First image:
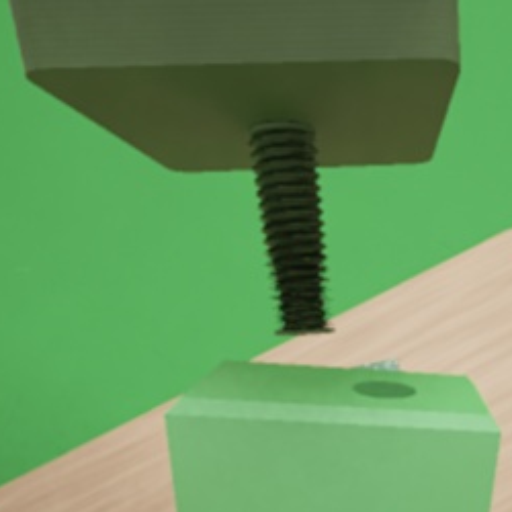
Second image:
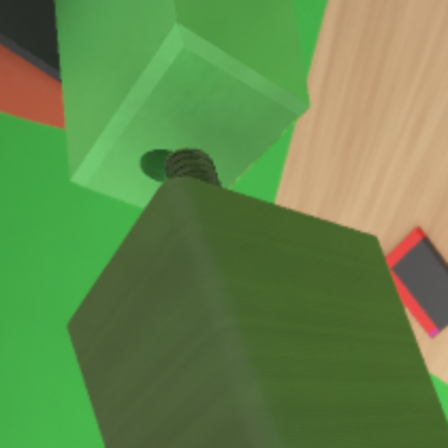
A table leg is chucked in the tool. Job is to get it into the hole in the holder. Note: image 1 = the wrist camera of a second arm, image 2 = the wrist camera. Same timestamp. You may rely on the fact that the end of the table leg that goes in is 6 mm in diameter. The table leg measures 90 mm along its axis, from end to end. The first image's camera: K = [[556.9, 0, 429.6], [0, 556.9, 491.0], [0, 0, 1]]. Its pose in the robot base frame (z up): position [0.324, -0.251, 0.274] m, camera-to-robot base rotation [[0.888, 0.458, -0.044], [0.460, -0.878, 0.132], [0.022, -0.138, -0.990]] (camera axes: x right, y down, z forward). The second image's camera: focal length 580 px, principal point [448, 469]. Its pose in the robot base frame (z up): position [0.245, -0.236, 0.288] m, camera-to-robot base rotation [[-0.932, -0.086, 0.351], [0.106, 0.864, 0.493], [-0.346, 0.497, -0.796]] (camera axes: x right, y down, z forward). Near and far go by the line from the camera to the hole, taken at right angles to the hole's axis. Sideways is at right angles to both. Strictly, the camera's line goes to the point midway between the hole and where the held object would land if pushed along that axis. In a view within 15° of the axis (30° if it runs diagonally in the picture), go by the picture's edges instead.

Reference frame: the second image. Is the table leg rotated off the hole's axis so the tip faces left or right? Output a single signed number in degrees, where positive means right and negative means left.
-10

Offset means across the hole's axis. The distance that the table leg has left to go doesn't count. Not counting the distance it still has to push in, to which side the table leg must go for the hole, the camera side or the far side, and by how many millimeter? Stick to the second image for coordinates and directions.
To the far side, 7.5 mm.

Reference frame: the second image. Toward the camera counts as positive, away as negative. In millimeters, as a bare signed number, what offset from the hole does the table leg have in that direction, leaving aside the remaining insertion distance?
7.5
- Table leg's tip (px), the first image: [305, 334]
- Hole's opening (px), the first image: [384, 389]
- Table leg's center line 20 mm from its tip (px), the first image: [277, 89]
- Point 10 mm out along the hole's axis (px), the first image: [389, 287]
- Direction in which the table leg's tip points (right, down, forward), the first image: [0.05, 0.95, 0.32]
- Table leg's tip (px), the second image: [188, 164]
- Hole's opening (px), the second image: [166, 167]
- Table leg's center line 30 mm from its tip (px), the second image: [264, 380]
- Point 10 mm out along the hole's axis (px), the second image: [174, 232]
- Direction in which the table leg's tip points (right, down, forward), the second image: [-0.36, -0.92, 0.14]
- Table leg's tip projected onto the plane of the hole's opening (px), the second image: [183, 127]
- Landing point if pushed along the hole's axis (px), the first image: [306, 388]
